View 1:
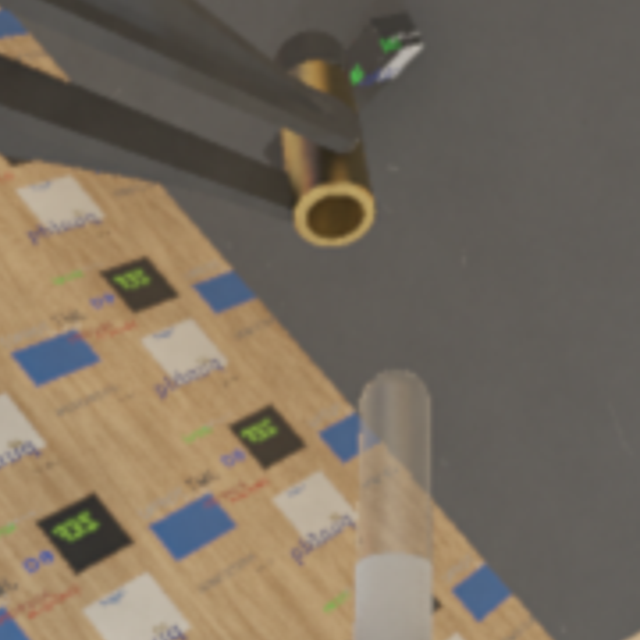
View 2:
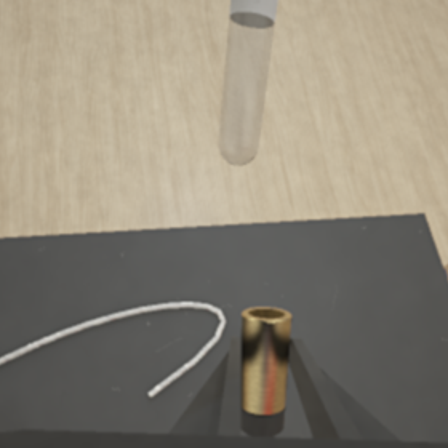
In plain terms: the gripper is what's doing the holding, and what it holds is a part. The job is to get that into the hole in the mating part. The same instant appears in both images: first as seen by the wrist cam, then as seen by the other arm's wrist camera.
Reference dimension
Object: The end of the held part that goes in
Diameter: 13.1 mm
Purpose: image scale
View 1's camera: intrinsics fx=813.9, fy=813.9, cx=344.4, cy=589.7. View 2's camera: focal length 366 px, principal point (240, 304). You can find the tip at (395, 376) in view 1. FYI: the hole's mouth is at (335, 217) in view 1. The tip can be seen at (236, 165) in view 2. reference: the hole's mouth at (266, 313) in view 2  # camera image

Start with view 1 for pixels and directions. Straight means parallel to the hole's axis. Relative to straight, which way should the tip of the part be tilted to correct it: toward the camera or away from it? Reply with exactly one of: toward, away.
toward

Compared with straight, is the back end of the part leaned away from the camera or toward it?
Toward the camera

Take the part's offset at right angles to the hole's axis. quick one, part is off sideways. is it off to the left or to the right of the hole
to the right

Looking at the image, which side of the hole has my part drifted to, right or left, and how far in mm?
Right, 7 mm

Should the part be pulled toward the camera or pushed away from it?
pushed

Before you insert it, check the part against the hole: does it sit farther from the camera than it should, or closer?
Closer

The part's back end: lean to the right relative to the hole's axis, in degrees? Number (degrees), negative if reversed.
-9

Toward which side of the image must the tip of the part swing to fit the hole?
Left
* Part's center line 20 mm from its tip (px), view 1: (394, 470)
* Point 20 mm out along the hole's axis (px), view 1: (347, 290)
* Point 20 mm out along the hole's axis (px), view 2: (269, 259)
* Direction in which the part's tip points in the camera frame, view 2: [-0.12, 0.92, 0.38]
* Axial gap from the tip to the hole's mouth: 51 mm
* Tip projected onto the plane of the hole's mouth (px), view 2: (232, 314)
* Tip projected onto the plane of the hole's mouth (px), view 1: (358, 171)

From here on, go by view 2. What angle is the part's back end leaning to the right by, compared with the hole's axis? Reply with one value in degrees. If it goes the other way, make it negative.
5
